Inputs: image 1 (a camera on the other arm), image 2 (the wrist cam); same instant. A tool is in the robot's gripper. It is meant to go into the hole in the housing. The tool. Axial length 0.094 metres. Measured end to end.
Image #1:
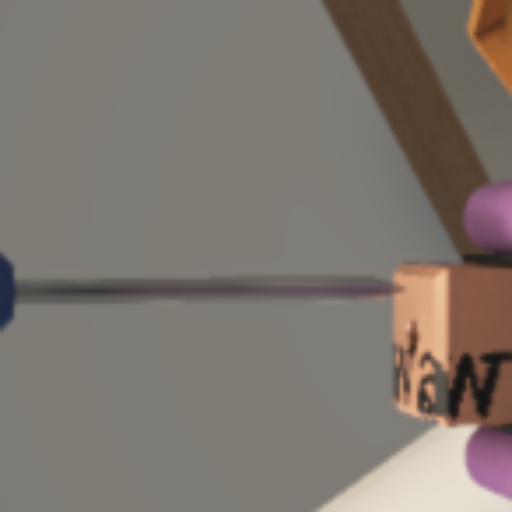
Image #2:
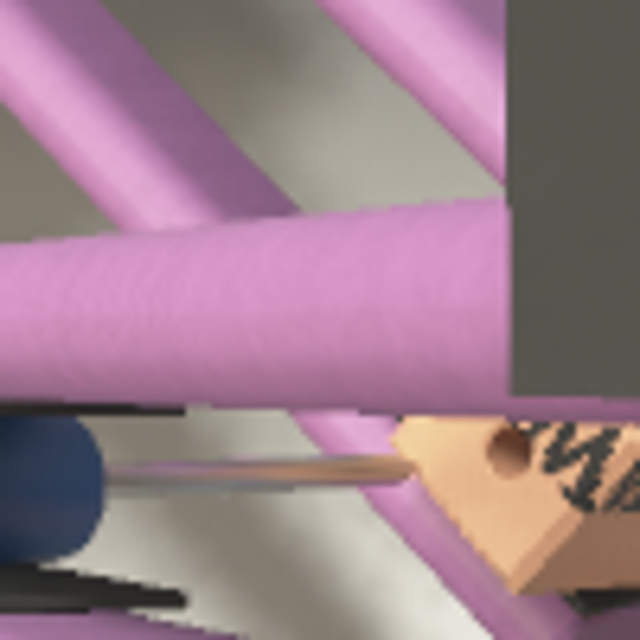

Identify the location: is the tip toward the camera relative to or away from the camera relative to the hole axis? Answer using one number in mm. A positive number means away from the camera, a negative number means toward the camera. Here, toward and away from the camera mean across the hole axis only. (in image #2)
+5
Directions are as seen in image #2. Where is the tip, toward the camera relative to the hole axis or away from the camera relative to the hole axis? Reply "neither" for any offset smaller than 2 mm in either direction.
away
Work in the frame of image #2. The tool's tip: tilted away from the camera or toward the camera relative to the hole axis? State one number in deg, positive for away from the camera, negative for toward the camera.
0
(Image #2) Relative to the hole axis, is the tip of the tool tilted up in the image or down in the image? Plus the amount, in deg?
0°
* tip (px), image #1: (406, 288)
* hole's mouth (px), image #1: (411, 335)
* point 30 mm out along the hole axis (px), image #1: (84, 342)
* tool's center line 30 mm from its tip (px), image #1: (69, 291)
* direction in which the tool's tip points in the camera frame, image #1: [0.93, 0.00, 0.37]
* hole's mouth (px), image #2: (506, 453)
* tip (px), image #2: (421, 468)
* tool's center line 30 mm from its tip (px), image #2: (123, 481)
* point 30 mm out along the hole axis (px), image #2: (214, 464)
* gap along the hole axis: 2 mm
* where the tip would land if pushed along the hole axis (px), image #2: (435, 467)
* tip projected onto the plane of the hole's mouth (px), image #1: (422, 288)
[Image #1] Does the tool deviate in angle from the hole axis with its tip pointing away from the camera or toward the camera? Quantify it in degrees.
0°
